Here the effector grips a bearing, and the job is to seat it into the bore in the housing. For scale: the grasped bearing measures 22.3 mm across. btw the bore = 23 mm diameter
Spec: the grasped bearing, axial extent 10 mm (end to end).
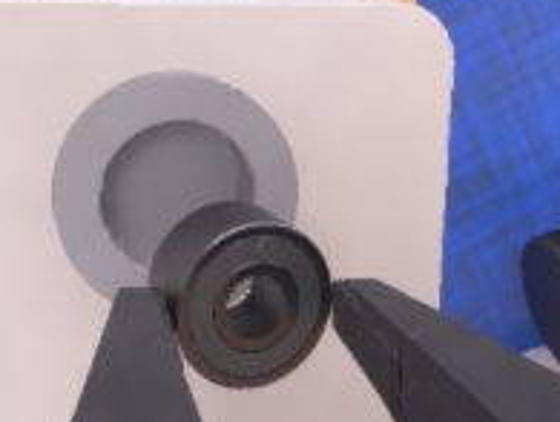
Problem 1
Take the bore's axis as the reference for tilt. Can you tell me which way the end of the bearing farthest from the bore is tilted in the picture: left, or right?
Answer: Right
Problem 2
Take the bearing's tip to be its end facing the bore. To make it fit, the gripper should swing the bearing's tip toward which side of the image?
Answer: Right
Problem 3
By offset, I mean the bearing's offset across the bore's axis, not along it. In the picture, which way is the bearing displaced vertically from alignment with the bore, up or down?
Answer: Down
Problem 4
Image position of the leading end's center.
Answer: (223, 279)
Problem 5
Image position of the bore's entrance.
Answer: (178, 198)
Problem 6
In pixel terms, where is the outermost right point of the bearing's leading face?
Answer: (296, 270)
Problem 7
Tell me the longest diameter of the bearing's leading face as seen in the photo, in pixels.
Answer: 165
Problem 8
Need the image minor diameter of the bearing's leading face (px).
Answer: 141
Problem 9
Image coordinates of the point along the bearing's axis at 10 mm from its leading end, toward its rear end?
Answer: (256, 306)
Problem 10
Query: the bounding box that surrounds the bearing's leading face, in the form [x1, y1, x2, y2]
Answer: [147, 200, 296, 358]
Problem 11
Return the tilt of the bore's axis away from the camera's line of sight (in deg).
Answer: 19
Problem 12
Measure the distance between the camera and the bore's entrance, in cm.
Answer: 16.2 cm
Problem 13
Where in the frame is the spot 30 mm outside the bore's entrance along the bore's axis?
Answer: (223, 266)
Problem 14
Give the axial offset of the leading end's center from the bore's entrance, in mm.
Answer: 13
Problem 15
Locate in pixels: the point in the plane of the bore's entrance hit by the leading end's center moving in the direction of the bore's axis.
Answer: (203, 249)
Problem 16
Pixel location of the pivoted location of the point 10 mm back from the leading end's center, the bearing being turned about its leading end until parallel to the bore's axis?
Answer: (241, 306)
